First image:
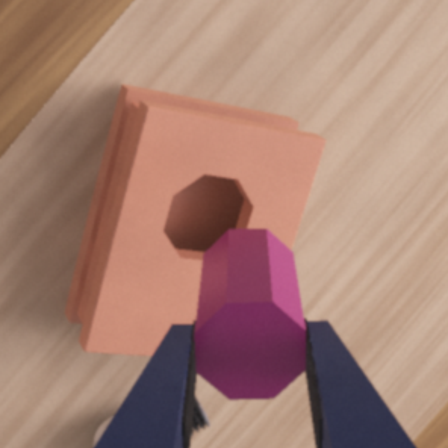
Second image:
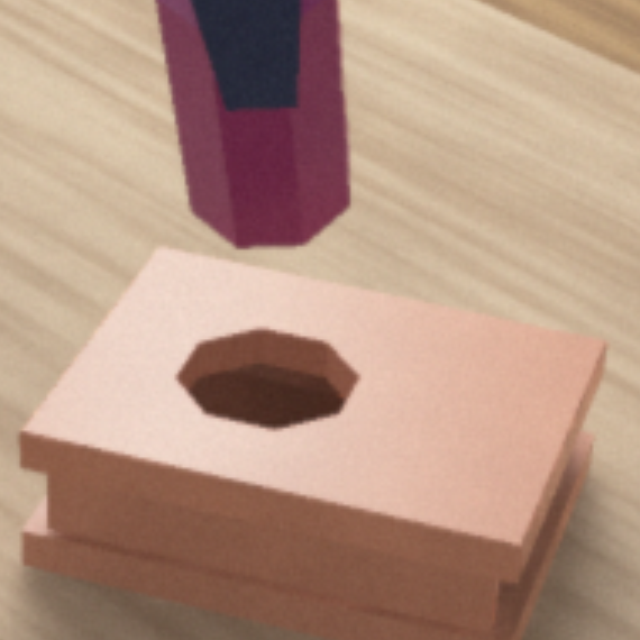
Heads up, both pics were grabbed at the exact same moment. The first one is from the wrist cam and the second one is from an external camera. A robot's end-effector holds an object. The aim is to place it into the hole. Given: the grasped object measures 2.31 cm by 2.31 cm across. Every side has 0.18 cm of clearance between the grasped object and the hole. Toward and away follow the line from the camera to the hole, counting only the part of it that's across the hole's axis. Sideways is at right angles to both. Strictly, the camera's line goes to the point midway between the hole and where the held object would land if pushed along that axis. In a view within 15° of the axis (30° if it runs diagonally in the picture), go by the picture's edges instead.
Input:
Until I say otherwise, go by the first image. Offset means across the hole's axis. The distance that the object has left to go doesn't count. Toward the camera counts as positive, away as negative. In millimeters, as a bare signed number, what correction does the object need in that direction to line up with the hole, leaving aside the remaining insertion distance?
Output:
-3.0
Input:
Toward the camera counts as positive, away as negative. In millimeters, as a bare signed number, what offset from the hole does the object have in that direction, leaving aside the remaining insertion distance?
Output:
3.0
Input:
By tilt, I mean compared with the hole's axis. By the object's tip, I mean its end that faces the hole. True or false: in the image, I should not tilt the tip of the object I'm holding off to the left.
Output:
False
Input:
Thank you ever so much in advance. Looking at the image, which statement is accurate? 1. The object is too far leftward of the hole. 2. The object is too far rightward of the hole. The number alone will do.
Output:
1
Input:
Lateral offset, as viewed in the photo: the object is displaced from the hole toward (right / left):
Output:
Left
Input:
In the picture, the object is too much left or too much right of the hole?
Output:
Too much left
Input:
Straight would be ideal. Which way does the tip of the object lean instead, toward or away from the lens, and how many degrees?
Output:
Away from the lens, 20°
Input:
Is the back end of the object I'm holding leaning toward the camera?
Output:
Yes.
